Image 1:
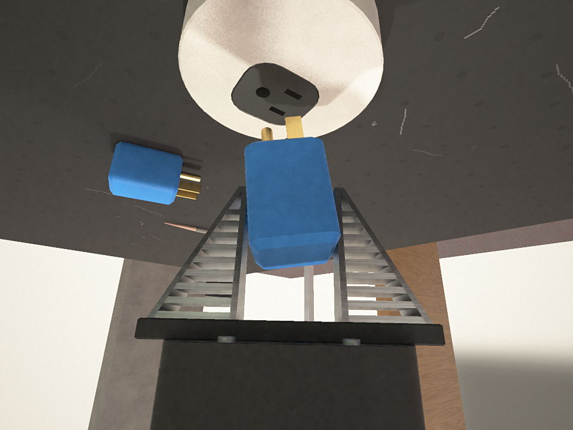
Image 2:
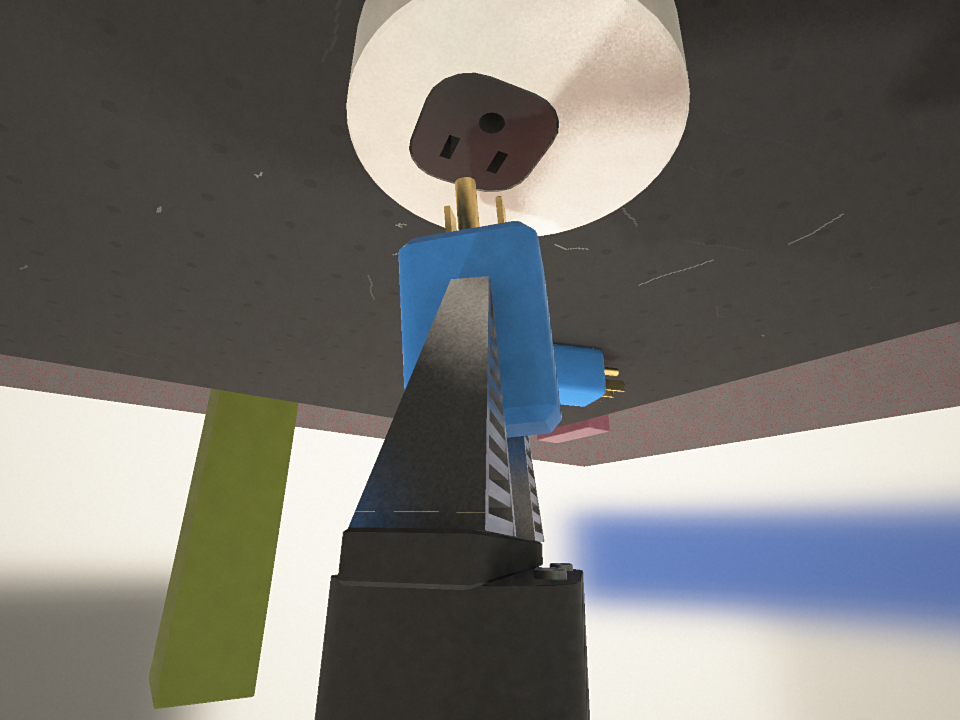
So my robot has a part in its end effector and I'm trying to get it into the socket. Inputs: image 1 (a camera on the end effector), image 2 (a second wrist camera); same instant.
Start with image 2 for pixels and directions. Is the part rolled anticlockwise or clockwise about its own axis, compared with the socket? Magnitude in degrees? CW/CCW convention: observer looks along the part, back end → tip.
Anticlockwise, 34.1°
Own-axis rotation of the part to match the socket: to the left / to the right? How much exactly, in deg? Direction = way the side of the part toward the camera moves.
Right, 34.1°
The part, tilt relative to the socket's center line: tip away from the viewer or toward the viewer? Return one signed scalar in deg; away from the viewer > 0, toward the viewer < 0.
-5.8
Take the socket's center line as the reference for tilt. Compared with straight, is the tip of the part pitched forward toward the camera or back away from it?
The tip is pitched forward toward the camera.
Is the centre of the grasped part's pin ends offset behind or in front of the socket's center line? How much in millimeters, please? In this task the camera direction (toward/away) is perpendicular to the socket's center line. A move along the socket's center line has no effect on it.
Behind, 3.3 mm
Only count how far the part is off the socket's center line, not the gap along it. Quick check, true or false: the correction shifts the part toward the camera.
True
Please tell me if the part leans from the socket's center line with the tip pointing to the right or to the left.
Left
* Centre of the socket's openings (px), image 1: x=274, y=98
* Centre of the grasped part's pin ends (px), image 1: x=280, y=129
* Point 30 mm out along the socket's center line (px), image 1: x=272, y=159
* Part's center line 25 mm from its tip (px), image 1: x=286, y=179
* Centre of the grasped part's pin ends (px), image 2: x=470, y=195
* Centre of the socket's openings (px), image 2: x=481, y=140
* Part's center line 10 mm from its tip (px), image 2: x=473, y=233
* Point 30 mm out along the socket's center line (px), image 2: x=479, y=248
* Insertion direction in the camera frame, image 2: [0.02, -0.94, 0.35]
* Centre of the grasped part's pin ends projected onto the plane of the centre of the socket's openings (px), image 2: x=471, y=150
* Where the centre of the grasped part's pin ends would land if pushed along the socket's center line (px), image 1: x=281, y=103
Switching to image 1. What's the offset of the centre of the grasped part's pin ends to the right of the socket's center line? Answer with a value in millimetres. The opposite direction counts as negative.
2.8
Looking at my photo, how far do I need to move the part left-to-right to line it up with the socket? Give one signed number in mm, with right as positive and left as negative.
-2.8 mm
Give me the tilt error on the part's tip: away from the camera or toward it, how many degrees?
Away from the camera, 4.9°
